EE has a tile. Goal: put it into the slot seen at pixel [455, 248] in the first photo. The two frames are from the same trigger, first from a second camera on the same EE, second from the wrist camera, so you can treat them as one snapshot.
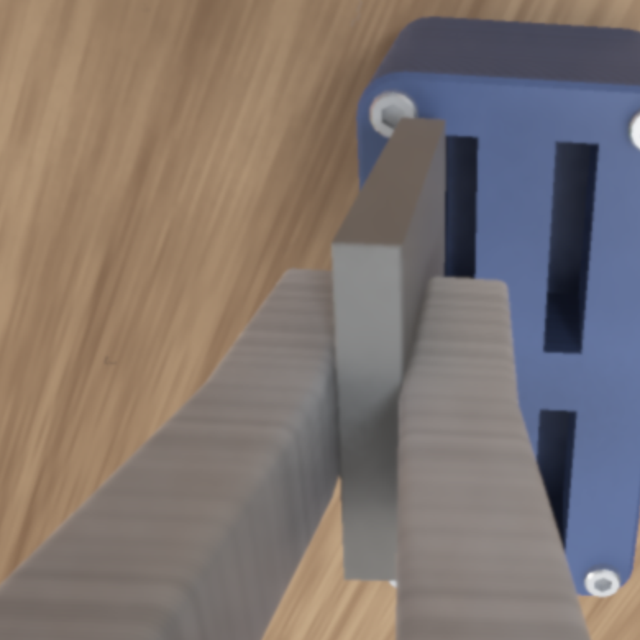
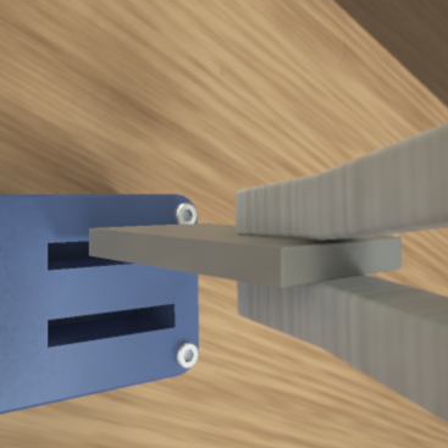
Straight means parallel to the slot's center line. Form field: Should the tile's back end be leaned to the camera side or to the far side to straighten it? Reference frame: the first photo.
The back end should be leaned 6° to the far side.

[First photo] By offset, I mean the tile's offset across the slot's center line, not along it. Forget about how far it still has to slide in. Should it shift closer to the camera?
No

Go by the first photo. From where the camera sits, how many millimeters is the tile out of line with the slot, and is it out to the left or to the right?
4.6 mm, to the left

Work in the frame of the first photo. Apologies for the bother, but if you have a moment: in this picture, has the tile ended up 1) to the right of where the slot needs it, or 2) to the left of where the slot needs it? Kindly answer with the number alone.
2
